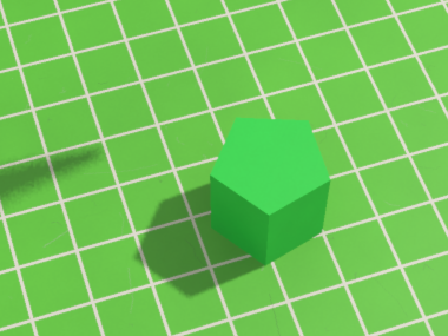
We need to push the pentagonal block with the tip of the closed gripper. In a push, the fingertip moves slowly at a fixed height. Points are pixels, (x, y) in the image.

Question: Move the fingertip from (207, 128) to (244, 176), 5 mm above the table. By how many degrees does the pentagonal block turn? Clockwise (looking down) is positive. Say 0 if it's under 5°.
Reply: 0

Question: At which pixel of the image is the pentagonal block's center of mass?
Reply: (269, 188)

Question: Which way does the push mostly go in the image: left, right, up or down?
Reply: down
